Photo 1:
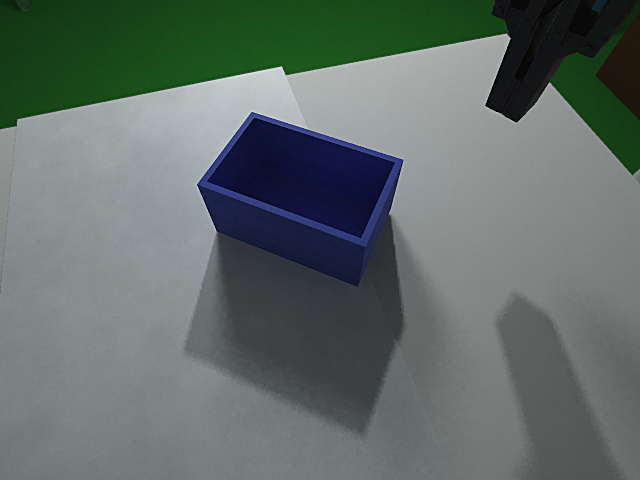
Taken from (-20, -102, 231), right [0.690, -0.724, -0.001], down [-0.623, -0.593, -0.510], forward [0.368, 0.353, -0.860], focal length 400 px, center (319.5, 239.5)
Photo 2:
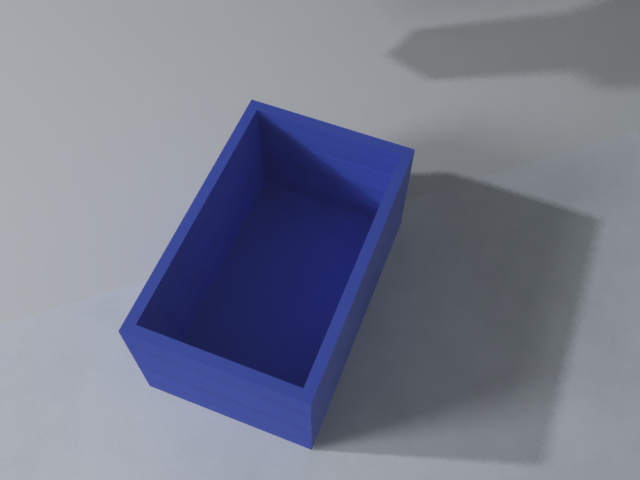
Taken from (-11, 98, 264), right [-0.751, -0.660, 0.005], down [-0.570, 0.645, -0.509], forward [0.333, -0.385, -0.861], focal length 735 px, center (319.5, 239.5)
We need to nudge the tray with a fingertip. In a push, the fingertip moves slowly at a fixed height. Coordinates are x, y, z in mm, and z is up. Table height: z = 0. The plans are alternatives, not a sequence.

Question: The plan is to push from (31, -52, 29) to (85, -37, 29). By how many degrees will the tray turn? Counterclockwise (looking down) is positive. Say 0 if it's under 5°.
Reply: 23

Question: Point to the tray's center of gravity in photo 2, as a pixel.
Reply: (281, 275)

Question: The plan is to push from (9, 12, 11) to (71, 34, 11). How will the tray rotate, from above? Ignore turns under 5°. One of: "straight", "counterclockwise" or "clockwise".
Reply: clockwise

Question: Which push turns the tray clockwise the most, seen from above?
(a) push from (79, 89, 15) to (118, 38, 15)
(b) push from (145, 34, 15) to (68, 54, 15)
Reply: (a)

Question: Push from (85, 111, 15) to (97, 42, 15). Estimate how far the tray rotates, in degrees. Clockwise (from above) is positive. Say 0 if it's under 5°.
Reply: 19

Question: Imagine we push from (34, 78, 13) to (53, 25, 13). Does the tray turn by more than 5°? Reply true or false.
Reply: true

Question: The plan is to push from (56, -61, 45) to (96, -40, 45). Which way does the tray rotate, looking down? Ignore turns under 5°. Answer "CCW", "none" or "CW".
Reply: CCW
